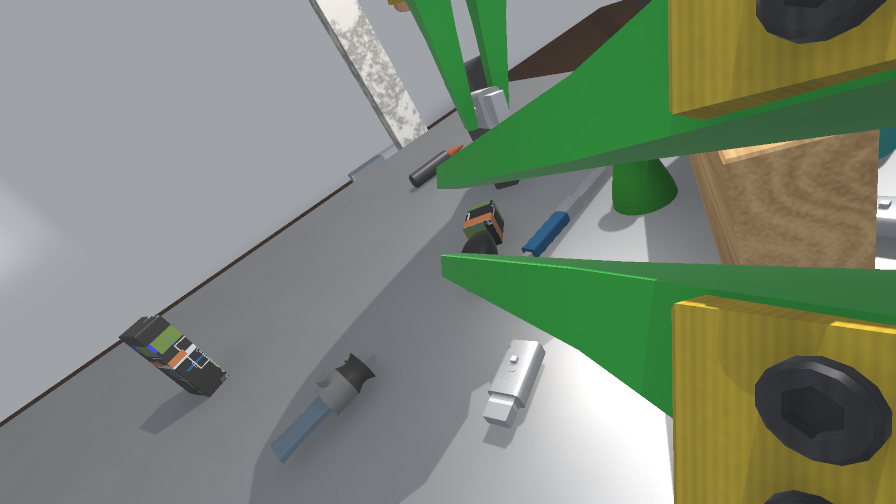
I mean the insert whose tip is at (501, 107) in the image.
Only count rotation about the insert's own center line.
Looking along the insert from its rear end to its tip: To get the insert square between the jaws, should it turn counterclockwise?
Yes
